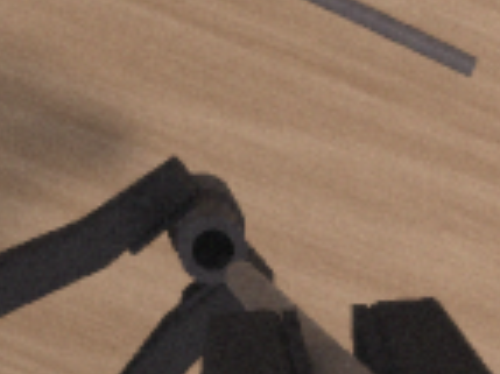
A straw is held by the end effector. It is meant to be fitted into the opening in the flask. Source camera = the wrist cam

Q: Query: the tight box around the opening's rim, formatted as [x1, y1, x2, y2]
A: [191, 229, 233, 271]

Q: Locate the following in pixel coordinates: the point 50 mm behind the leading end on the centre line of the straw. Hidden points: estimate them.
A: (272, 310)

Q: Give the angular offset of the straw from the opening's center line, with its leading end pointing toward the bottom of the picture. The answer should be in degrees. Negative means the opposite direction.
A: 3

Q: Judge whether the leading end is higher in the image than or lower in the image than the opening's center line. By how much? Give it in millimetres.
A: Lower, 0.3 mm

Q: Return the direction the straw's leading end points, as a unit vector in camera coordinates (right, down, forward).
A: [-0.04, -0.12, 0.99]

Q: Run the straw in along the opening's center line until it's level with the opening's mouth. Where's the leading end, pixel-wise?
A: (231, 251)

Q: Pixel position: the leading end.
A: (241, 277)

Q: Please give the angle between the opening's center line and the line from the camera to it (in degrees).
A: 7 deg

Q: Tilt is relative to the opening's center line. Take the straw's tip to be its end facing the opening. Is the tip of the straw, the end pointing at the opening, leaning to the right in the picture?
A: No

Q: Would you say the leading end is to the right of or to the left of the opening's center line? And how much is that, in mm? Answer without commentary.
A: Right, 3.4 mm

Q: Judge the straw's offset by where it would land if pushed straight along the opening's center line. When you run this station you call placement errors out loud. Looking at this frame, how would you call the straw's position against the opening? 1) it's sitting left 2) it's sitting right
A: 2

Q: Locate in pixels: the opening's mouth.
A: (212, 250)

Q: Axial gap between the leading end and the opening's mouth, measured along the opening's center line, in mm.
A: Unclear from nearly end-on: about 20 to 52 mm. A side view would settle it.
